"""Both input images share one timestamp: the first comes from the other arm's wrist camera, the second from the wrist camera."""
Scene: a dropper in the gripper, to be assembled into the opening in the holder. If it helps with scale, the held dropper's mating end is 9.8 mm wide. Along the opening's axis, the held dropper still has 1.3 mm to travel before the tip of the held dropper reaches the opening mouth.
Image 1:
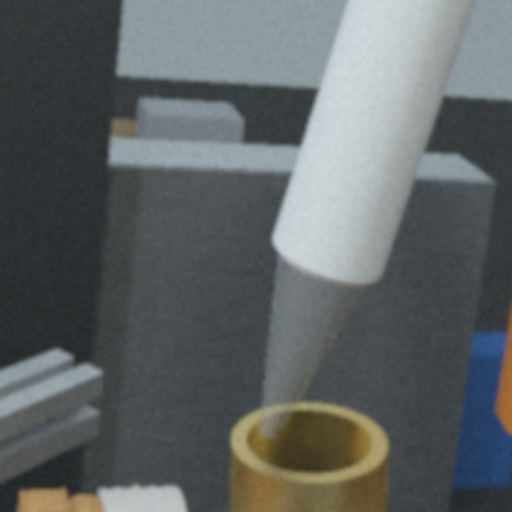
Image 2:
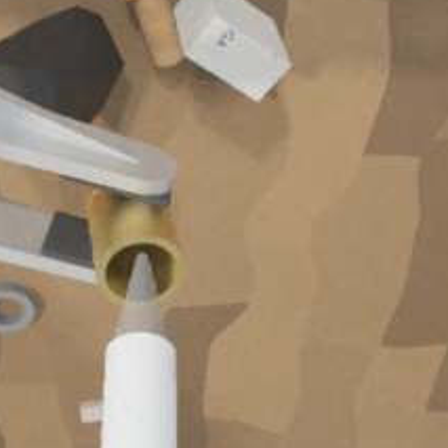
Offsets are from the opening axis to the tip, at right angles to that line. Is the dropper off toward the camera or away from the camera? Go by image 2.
toward the camera
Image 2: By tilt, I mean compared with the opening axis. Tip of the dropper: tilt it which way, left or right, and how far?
10° to the left
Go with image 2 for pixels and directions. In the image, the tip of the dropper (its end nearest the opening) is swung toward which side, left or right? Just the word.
right
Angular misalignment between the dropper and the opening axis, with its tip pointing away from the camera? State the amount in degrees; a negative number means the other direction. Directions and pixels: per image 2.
-13
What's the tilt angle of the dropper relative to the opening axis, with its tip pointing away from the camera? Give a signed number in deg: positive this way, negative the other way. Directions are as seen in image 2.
-13
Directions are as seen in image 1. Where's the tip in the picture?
(268, 433)
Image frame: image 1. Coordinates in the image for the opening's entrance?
(309, 440)
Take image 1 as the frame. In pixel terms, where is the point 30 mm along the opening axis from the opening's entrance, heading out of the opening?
(312, 171)
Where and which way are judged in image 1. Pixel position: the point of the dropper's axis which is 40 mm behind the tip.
(382, 87)
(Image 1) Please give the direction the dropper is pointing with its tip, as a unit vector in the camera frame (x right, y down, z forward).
[-0.28, 0.94, 0.19]
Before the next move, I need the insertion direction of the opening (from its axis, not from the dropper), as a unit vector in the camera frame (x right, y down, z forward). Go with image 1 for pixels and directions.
[0.00, 0.99, 0.14]
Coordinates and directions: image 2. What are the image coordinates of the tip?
(142, 256)
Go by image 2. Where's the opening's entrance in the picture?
(140, 272)
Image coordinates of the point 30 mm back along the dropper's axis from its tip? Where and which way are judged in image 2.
(140, 397)
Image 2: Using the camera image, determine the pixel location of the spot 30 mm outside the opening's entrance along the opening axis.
(163, 382)
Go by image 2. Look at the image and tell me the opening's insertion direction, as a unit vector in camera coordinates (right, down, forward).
[-0.08, -0.53, 0.84]
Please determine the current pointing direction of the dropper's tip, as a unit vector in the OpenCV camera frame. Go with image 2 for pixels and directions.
[0.05, -0.73, 0.68]
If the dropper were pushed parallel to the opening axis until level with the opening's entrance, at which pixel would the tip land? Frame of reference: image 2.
(141, 252)
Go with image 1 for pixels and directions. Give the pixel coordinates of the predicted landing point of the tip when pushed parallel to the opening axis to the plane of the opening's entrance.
(268, 444)
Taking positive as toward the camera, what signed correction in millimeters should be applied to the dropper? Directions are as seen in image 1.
-1.3 mm
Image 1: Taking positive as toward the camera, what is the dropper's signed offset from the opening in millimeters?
+1.3 mm
